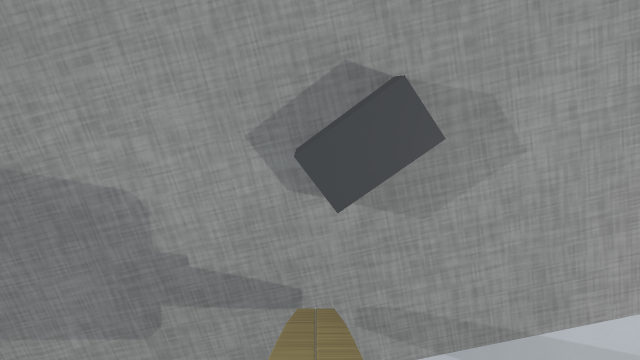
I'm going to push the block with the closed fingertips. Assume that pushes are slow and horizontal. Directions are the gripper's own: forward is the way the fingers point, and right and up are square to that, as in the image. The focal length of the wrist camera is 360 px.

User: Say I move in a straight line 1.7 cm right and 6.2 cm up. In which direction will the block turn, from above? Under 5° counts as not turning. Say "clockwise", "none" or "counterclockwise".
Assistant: clockwise

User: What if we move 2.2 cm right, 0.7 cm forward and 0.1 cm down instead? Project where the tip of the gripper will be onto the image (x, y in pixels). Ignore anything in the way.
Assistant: (371, 307)
